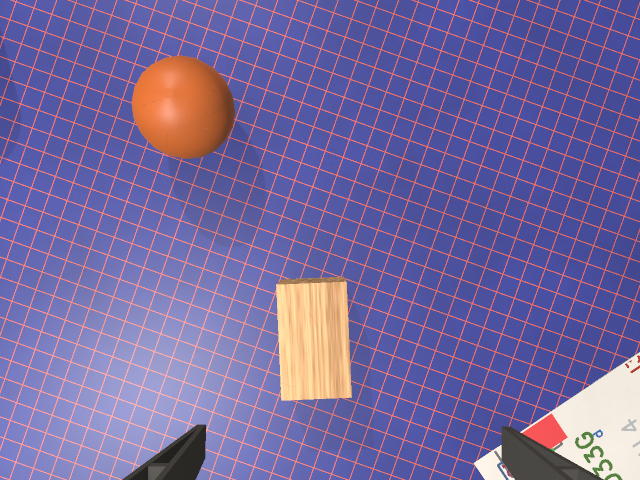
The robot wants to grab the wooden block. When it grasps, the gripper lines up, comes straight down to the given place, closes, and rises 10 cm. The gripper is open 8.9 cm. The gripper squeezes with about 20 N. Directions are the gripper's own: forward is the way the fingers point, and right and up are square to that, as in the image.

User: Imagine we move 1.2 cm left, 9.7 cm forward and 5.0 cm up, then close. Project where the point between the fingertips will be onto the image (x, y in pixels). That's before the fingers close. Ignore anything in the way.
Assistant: [317, 260]

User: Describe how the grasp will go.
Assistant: The fingers miss it, and close on air.
